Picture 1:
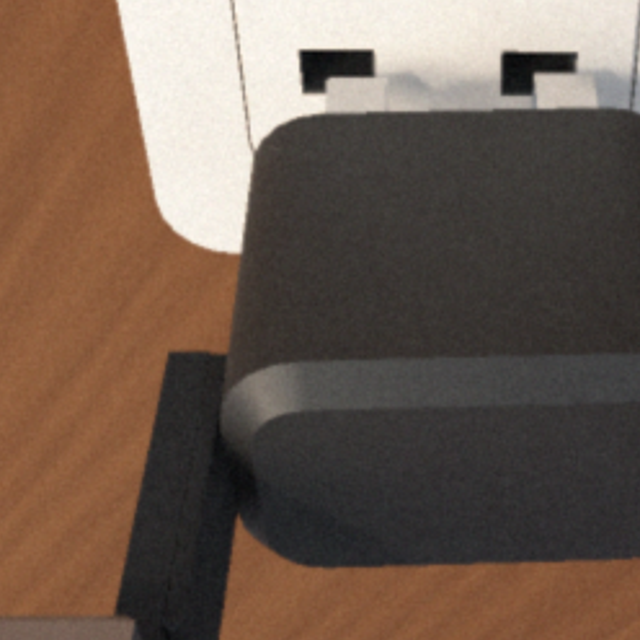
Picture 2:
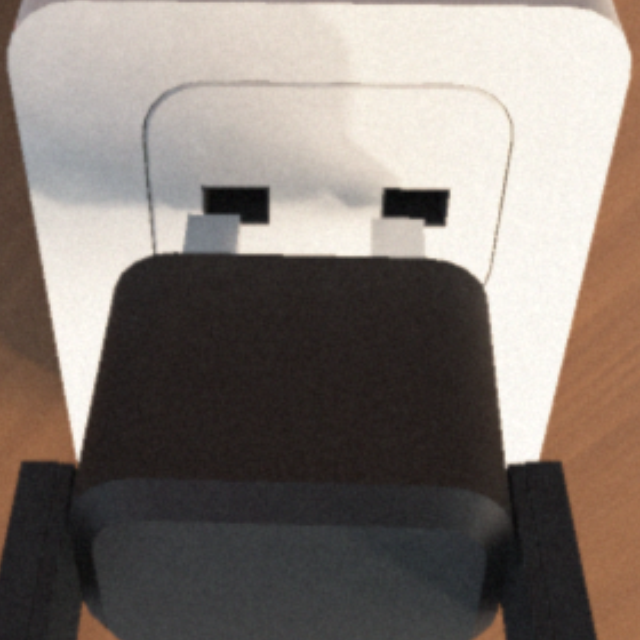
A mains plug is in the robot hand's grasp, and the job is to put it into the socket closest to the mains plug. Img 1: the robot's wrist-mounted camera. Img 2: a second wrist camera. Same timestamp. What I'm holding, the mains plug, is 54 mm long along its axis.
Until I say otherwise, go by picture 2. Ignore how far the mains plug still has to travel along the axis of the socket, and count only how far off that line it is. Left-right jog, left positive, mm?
-2.5 mm
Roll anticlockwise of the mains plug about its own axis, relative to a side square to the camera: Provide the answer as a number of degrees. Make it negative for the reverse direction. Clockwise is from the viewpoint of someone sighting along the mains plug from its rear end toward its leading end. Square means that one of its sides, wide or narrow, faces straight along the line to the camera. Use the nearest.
2
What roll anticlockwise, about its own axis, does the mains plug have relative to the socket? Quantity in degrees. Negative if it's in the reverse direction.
1
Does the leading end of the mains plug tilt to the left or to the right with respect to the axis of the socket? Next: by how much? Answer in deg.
Right, 2 degrees
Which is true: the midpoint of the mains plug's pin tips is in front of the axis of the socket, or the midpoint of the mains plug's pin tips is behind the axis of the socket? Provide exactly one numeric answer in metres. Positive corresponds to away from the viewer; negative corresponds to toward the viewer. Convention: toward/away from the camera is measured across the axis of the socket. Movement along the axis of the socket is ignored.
0.0004
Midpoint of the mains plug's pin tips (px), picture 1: (460, 88)
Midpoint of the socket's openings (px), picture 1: (438, 73)
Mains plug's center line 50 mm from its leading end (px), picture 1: (474, 453)
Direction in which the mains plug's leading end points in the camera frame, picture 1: [-0.03, -0.70, 0.71]
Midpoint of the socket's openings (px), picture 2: (325, 206)
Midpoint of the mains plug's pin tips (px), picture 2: (305, 227)
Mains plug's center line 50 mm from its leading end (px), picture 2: (290, 560)
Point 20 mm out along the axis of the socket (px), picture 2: (328, 317)
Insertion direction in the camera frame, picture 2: [0.00, -0.73, 0.68]
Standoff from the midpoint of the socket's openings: 0.0034 m
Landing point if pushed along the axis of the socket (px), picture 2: (305, 209)
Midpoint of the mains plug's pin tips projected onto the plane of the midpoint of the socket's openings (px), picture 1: (460, 69)
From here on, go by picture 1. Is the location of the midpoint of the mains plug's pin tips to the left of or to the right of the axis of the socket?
Right
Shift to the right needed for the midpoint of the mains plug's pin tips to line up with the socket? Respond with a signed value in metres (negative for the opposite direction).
-0.0025
